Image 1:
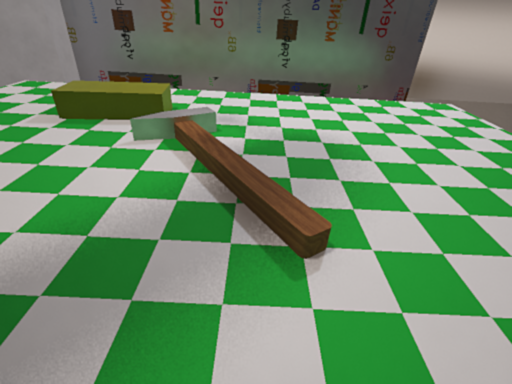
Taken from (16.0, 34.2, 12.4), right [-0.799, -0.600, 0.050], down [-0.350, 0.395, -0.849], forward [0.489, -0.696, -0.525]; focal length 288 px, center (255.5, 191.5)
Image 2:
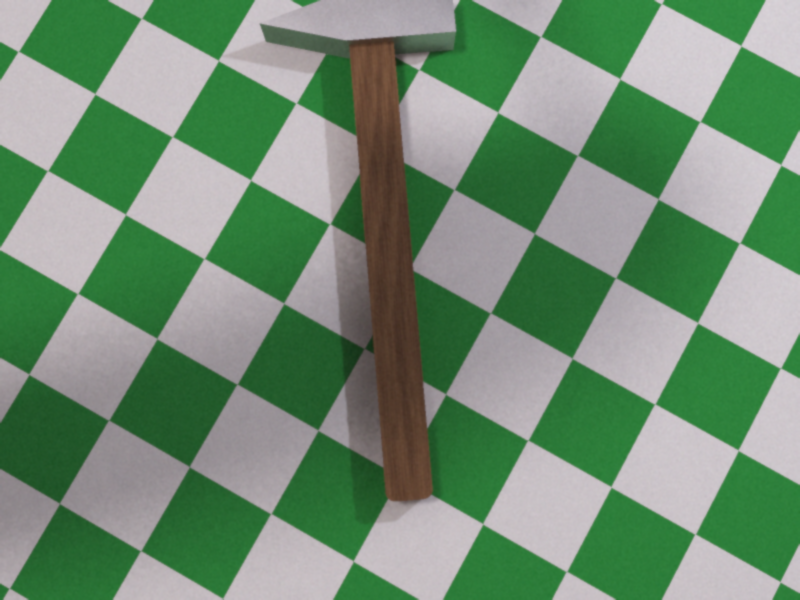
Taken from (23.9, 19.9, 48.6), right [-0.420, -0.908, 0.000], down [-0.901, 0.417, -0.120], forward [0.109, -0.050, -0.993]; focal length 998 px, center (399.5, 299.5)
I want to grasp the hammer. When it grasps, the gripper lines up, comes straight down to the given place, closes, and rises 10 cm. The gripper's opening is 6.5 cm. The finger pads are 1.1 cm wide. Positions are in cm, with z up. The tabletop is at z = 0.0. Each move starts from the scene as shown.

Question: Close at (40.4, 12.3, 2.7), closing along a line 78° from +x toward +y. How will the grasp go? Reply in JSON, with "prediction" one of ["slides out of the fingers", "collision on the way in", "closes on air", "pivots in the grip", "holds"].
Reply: {"prediction": "closes on air"}

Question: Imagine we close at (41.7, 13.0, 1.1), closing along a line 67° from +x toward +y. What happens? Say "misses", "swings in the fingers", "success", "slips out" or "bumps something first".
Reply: bumps something first

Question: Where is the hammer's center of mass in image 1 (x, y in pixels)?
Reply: (187, 127)
